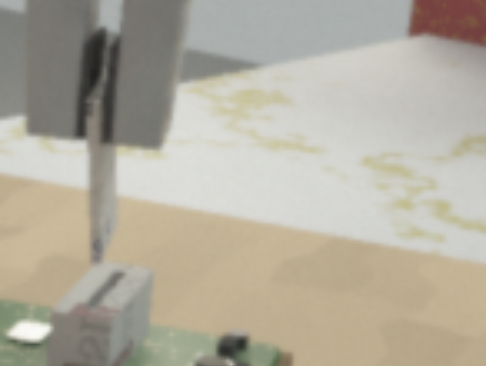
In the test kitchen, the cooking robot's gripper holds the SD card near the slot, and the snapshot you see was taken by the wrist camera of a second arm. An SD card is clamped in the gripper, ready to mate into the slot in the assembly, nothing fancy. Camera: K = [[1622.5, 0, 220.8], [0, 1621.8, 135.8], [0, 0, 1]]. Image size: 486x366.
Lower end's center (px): (104, 244)
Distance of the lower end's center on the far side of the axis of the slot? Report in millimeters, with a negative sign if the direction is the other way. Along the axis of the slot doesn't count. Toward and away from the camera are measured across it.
-1.7
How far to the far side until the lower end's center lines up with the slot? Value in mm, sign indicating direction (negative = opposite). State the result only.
1.7
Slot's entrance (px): (105, 289)
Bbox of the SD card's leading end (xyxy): [90, 225, 117, 265]
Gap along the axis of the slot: 9.7 mm
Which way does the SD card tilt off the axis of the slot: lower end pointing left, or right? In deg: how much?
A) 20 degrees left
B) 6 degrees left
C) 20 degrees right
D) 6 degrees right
D
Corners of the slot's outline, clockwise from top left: (115, 270), (127, 272), (94, 309), (81, 306)
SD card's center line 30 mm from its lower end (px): (101, 95)
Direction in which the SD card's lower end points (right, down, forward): [0.00, 0.97, 0.26]
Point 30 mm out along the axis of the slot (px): (118, 142)
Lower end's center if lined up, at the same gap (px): (109, 242)
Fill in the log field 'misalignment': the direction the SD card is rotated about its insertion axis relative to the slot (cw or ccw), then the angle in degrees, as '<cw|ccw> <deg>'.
ccw 8
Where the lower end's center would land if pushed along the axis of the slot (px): (100, 291)
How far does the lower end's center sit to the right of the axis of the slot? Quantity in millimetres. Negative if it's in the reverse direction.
-0.9
